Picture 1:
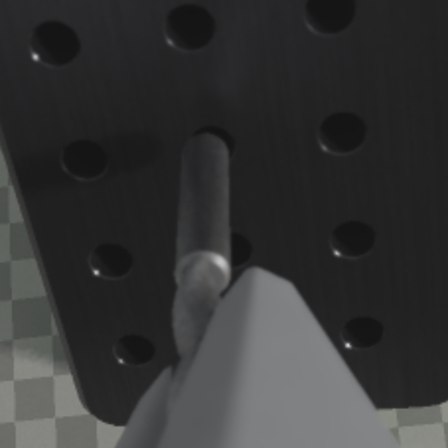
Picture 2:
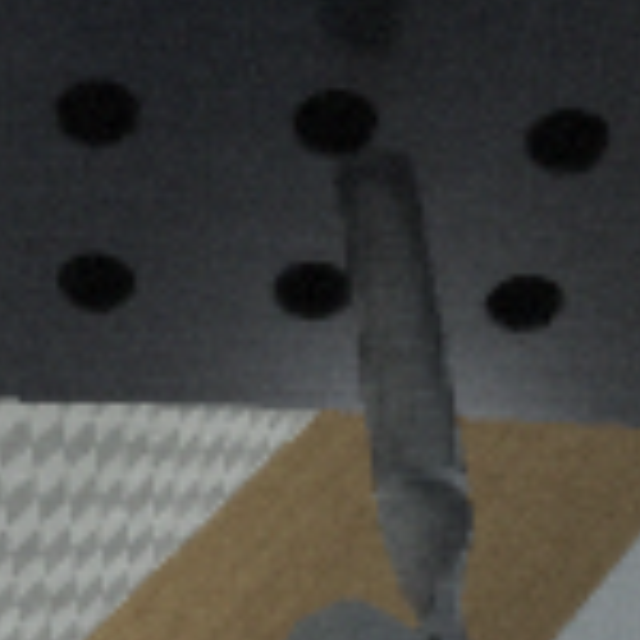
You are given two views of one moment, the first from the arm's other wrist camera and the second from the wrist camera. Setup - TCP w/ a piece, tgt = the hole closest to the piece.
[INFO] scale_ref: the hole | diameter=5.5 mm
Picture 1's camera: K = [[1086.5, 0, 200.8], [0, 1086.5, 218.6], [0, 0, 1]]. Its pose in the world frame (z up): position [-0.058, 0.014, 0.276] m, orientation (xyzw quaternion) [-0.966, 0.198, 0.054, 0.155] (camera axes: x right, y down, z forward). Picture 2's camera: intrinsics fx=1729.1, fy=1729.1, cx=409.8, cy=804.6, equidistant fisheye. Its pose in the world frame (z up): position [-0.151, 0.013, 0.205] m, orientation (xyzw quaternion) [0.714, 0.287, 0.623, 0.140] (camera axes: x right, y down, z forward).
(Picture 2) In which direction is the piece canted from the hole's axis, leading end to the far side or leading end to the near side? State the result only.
near side

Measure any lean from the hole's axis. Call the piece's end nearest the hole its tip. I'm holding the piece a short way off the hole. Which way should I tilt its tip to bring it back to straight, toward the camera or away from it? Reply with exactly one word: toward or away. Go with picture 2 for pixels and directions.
away

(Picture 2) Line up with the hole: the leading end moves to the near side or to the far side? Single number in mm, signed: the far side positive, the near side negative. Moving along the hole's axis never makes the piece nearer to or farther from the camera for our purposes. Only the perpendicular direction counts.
-0.3

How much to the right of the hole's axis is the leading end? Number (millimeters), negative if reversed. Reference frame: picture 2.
2.3
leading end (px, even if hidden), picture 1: (205, 151)
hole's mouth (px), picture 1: (211, 147)
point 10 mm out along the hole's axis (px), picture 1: (205, 195)
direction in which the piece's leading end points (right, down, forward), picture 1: [0.01, -0.51, 0.86]
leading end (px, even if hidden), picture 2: (373, 171)
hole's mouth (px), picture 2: (335, 124)
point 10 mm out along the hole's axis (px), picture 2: (339, 225)
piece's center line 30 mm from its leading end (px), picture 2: (433, 567)
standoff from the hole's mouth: 4.7 mm
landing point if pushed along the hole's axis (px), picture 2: (371, 126)
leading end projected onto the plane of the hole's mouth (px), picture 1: (207, 130)
